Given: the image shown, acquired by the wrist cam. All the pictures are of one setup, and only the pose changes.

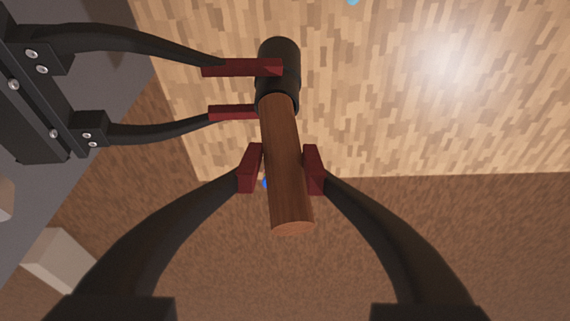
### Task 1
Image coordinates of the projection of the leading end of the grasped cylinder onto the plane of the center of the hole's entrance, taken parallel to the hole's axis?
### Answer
(275, 99)

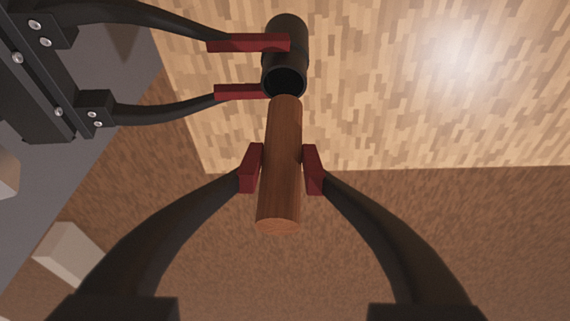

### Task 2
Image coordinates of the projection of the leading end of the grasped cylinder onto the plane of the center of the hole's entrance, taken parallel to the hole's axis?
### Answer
(286, 94)

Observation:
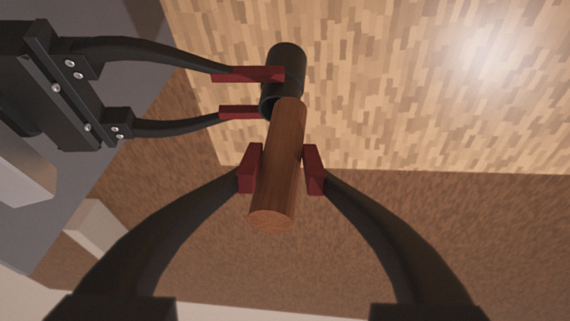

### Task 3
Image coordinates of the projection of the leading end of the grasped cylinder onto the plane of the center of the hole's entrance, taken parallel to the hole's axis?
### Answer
(292, 94)

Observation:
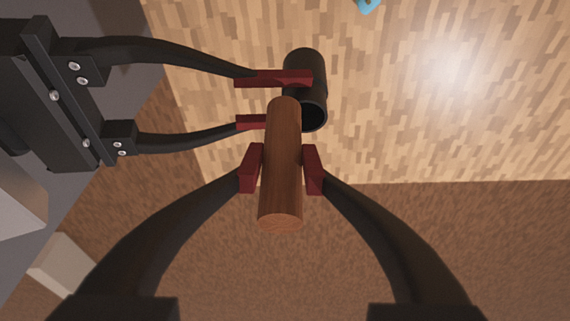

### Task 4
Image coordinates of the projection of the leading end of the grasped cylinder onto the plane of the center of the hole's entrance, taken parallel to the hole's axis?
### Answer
(284, 107)
